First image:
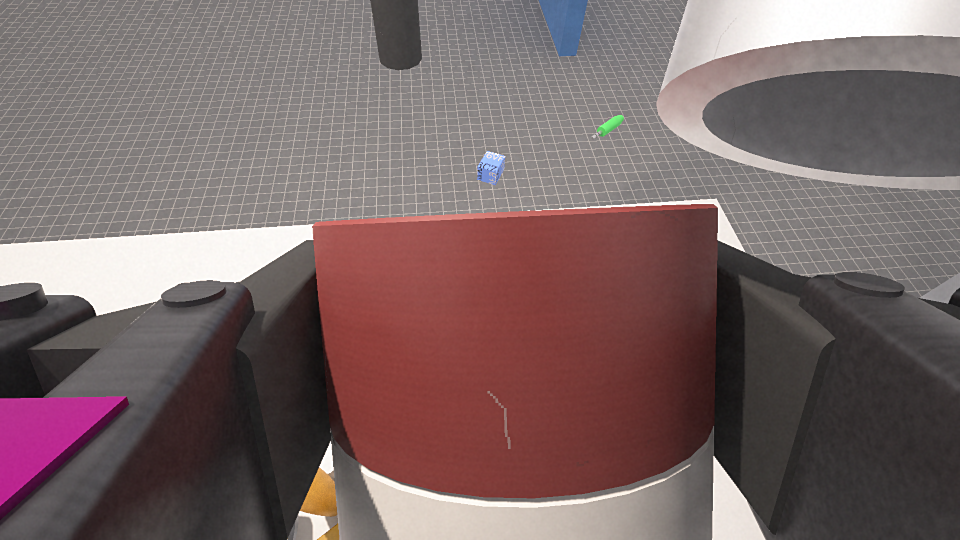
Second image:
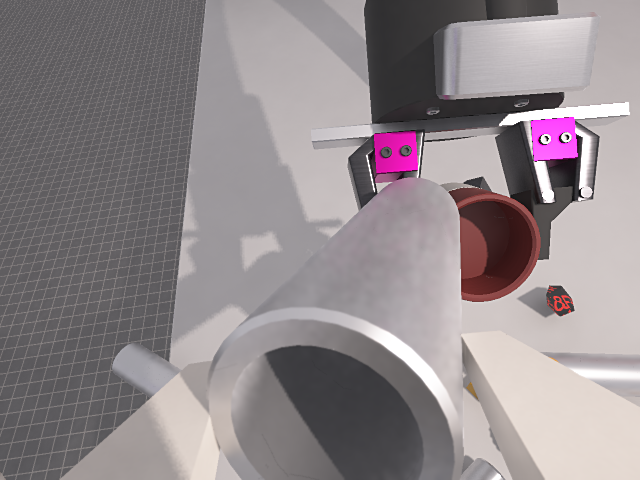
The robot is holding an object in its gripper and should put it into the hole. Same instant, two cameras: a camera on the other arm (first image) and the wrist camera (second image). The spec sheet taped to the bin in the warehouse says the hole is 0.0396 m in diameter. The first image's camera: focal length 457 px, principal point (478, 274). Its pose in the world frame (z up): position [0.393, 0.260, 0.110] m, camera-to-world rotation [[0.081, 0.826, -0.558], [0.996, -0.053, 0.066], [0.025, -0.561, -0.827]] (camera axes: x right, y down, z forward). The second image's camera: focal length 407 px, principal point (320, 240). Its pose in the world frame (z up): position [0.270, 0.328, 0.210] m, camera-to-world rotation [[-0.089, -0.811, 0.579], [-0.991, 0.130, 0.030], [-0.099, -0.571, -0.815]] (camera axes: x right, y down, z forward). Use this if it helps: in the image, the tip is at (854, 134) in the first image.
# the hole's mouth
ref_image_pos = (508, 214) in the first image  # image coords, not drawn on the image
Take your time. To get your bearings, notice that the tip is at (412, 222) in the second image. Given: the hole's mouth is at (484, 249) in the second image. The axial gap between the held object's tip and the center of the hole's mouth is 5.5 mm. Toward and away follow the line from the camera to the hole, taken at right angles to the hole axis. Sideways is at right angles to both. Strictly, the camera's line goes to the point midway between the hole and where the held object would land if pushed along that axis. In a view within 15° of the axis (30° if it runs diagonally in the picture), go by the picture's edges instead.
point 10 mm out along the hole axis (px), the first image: (505, 129)
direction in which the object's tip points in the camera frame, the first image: [-0.27, 0.96, 0.09]
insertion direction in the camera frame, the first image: [0.04, 0.99, 0.12]
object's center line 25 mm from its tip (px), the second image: (404, 240)
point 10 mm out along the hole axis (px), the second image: (494, 256)
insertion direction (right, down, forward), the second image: [0.00, -0.24, 0.97]
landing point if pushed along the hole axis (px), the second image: (409, 219)
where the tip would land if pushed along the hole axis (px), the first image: (851, 197)
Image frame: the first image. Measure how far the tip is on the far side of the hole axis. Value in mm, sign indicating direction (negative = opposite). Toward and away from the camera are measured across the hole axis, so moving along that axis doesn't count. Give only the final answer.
-2.6
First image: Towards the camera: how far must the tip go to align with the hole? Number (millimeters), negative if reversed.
-2.6
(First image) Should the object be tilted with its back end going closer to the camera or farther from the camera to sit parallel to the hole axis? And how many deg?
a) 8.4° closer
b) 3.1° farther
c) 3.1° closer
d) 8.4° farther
a
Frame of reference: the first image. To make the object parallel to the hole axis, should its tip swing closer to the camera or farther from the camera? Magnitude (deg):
8.4° farther
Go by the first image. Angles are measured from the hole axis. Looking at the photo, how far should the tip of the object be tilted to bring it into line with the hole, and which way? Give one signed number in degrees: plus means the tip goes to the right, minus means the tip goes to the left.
16.4°
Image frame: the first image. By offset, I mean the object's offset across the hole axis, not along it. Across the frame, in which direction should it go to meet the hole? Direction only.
left
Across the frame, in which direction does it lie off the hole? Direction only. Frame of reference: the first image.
right
